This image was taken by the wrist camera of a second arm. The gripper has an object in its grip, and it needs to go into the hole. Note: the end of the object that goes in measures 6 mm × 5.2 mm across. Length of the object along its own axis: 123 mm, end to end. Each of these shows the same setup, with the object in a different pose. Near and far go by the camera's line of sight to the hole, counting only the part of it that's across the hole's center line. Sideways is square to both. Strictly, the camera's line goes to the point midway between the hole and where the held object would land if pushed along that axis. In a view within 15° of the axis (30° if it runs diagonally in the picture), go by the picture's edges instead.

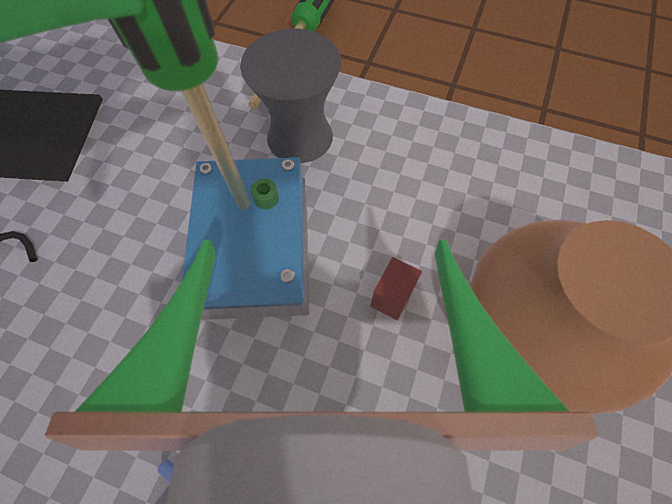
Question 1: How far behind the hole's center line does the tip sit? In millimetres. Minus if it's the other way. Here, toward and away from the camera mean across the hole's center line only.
-4.8
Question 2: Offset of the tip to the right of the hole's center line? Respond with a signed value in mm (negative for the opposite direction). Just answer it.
-10.1
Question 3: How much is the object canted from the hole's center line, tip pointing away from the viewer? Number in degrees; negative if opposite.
6
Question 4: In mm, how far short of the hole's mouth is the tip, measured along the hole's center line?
0.4 mm

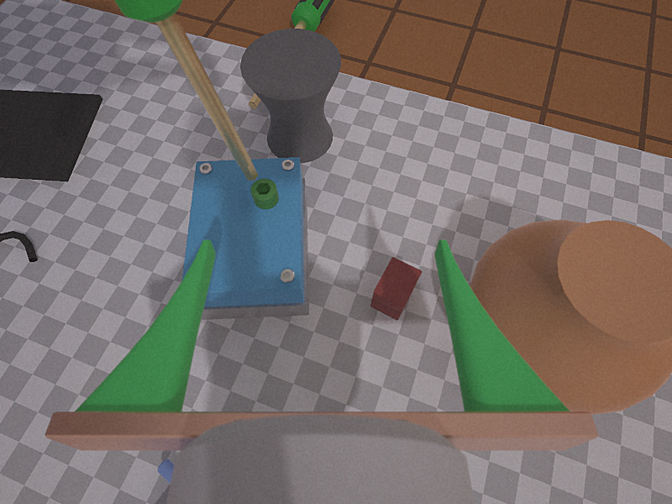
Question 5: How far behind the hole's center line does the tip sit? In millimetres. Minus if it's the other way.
6.3
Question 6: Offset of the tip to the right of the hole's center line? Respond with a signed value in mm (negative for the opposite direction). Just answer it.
-3.1
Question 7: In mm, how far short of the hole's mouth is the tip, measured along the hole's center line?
2.5 mm

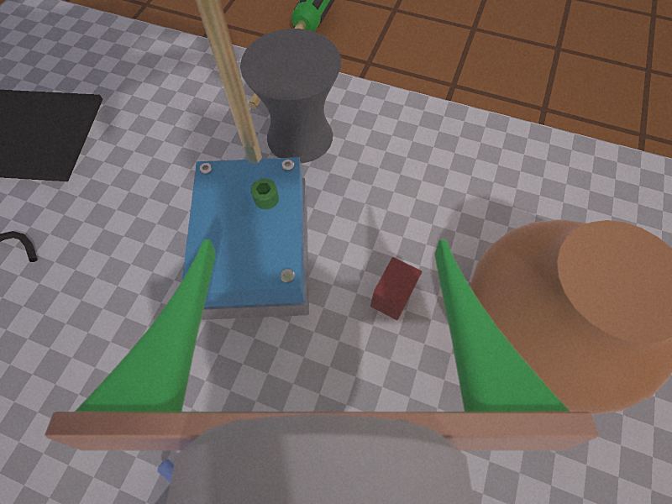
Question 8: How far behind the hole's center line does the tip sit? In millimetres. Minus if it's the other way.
0.0
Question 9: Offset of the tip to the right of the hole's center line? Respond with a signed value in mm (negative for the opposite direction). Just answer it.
0.0
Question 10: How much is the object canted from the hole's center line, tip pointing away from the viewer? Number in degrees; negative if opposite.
0
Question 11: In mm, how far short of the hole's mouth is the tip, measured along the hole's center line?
21.1 mm

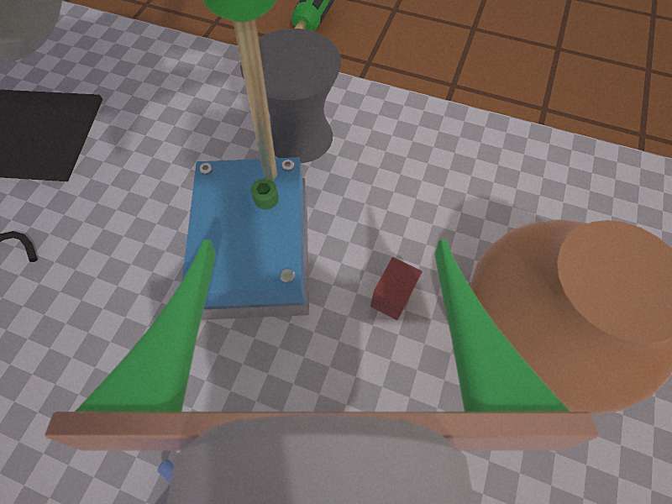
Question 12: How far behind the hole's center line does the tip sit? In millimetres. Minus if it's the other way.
1.9
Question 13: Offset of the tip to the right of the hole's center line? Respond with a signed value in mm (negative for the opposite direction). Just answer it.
4.4
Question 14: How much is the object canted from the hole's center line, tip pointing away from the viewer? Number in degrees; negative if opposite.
3
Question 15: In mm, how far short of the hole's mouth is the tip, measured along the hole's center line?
5.6 mm

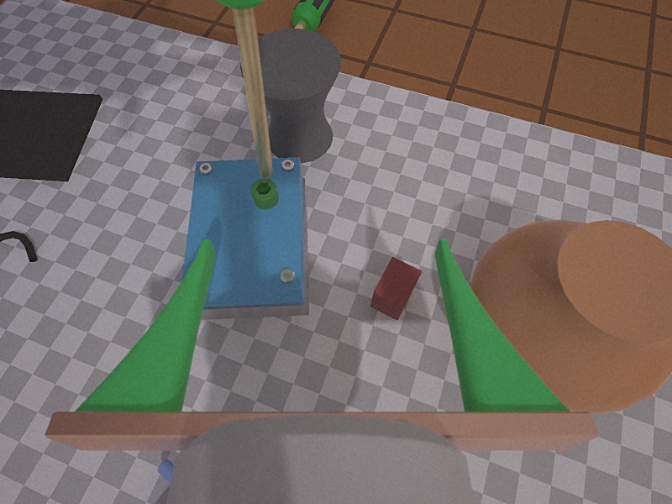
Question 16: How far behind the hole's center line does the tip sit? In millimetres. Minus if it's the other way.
4.9
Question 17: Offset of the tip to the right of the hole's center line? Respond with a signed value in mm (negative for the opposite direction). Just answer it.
2.9
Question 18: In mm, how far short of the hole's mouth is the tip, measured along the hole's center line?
4.1 mm
